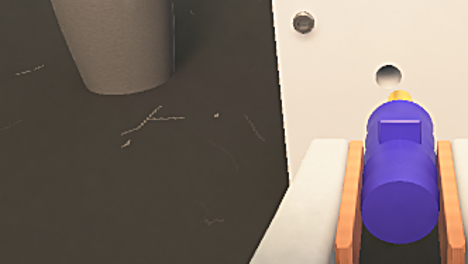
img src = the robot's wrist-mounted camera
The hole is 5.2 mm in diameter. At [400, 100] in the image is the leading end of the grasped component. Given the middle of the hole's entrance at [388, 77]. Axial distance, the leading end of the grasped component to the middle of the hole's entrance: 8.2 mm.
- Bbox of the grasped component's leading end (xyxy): [387, 89, 412, 111]
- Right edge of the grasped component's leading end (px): [412, 98]
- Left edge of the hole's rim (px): [375, 79]
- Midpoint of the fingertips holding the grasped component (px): [400, 167]
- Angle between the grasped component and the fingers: 0°
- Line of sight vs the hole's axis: 24°
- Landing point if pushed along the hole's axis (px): [396, 82]
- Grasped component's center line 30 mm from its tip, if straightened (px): [419, 196]
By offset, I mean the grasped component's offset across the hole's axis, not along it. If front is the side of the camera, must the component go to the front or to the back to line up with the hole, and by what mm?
To the front, 1.5 mm.
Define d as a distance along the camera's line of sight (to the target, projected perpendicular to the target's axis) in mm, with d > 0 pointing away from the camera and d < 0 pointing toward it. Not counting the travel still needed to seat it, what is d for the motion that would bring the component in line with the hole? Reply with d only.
-1.5
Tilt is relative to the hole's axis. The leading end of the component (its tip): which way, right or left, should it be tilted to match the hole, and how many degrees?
Left, 5°
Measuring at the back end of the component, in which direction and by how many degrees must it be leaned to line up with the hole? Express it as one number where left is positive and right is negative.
-5°
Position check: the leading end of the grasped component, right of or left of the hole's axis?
Right
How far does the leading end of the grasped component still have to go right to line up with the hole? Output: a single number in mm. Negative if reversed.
-1.3
